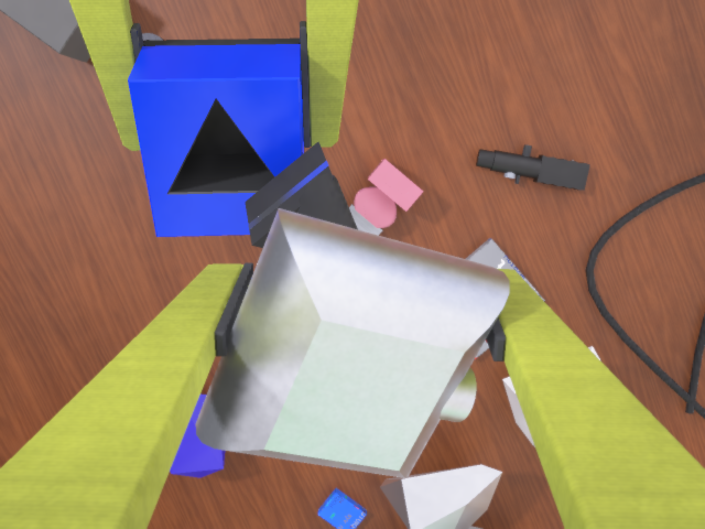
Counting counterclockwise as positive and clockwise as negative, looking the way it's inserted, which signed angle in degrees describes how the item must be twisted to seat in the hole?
23°
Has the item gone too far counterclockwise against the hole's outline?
No
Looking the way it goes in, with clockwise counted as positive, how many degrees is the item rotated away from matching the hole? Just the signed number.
+23
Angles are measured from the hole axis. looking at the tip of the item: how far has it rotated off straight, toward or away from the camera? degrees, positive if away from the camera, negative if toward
+7°
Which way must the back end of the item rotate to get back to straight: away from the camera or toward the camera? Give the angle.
Away from the camera, 7°
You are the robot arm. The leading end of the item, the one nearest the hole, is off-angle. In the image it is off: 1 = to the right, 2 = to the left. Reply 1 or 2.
2
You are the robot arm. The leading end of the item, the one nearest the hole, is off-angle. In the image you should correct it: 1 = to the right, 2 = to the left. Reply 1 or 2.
1
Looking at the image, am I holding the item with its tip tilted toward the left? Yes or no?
Yes
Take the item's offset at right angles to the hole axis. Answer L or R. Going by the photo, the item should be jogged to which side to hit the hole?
L
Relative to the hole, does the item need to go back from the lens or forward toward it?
Forward toward the lens, 3.6 mm.
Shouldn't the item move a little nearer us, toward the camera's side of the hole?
Yes
